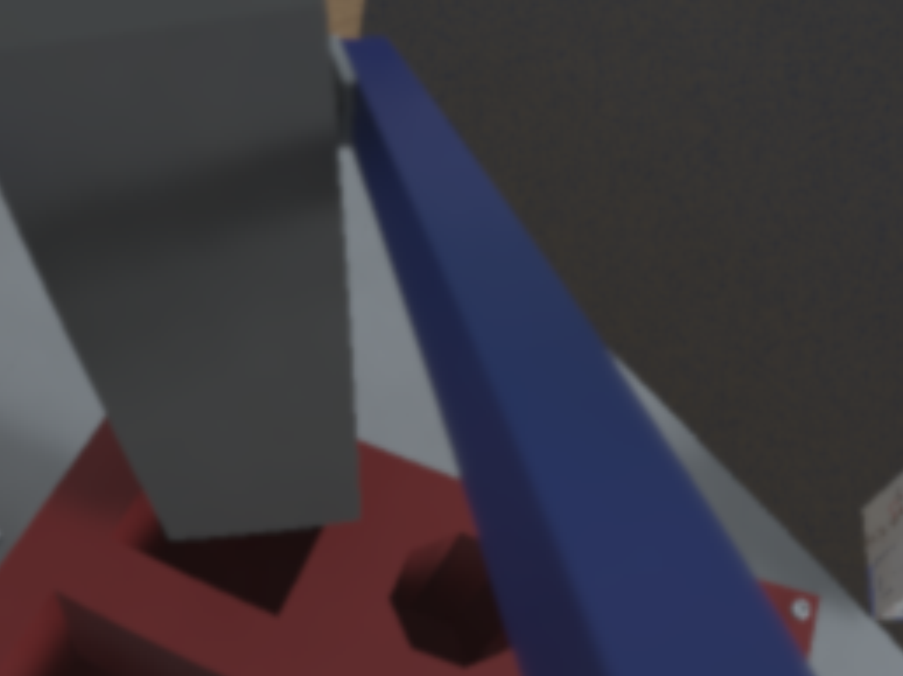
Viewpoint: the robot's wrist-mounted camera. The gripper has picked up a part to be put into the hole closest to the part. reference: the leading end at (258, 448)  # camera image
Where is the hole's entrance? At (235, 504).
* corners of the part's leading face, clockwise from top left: (167, 380), (339, 360), (360, 520), (170, 539)
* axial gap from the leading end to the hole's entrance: 13 mm
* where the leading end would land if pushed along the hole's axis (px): (255, 472)
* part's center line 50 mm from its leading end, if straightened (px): (276, 328)

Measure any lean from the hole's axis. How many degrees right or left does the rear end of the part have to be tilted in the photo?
9° right.

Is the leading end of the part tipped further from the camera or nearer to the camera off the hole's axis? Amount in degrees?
further, 2 deg

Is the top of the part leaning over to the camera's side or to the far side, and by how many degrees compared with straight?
To the camera's side, 2 degrees.

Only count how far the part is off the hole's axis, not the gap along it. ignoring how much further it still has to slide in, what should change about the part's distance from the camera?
make it closer

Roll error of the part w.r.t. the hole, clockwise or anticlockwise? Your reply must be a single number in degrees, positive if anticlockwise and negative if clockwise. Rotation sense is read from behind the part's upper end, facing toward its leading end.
29

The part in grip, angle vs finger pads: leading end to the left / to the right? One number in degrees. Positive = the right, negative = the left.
9
